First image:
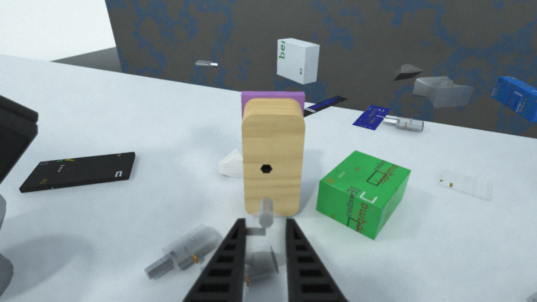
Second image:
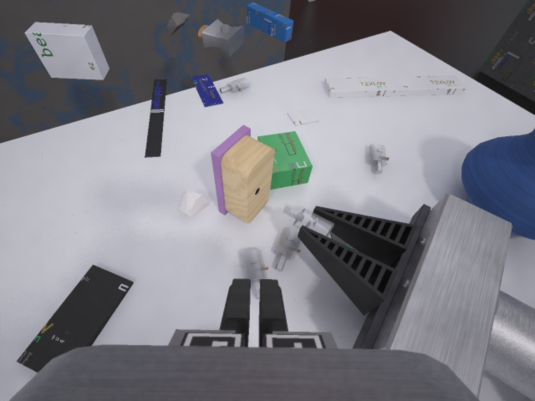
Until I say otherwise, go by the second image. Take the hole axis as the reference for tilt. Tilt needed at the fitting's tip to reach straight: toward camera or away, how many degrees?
Toward, 5°

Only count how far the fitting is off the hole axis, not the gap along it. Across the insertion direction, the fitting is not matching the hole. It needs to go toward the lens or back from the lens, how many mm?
Toward the lens, 2.3 mm.

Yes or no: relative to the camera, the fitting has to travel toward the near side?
Yes

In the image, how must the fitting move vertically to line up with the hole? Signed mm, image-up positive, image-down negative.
+1.3 mm

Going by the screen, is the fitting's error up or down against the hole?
The error is down on the screen.

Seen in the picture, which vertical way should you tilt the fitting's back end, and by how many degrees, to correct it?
Down, 3°

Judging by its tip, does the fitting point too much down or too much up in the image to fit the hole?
down
